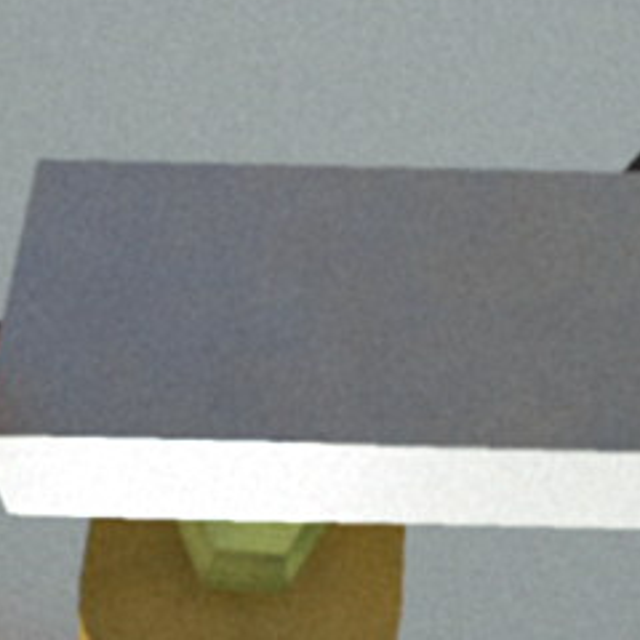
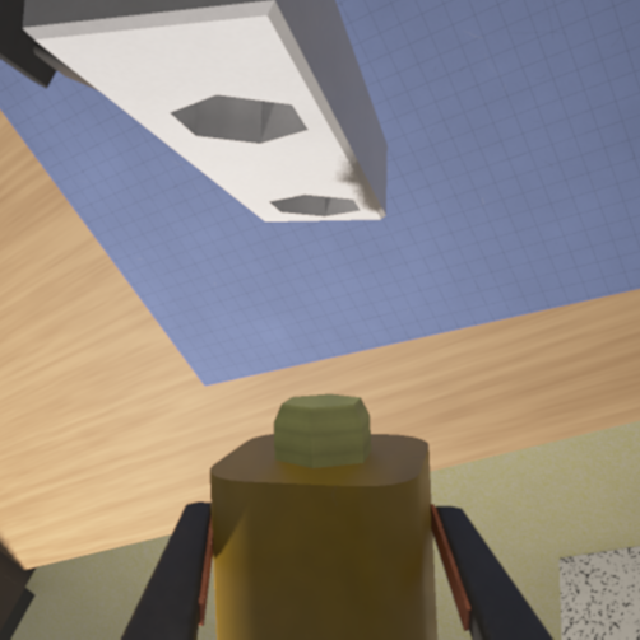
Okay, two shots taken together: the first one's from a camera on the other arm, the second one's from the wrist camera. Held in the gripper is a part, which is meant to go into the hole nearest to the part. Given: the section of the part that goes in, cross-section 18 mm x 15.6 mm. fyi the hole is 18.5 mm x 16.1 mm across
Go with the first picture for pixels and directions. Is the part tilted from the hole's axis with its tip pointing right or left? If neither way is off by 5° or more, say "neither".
Right

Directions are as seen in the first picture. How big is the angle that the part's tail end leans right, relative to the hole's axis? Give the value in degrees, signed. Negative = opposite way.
-8

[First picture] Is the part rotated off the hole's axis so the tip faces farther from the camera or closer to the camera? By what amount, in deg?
5° closer

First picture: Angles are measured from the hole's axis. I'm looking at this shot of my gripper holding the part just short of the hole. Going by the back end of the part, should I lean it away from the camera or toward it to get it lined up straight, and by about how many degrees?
Toward the camera, 5°

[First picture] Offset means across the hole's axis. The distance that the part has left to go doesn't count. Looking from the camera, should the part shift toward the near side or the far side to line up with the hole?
Near side

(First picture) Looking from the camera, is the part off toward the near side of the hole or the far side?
Far side
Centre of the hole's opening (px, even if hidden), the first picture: [184, 365]
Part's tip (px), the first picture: [256, 491]
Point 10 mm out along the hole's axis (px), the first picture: [194, 412]
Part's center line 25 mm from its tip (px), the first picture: [240, 562]
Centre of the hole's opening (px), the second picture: [315, 206]
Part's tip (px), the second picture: [321, 400]
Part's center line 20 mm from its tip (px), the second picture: [326, 512]
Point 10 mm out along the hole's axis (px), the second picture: [313, 257]
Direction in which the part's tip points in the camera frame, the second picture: [-0.04, -1.00, 0.01]
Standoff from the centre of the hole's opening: 3.65 cm
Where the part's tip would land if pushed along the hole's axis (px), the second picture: [327, 200]
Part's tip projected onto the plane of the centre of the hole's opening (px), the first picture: [232, 335]

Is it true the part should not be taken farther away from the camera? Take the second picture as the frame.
No

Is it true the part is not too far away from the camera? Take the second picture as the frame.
Yes

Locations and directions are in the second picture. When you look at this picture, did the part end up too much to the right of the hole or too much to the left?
right

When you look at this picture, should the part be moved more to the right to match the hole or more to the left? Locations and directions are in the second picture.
left
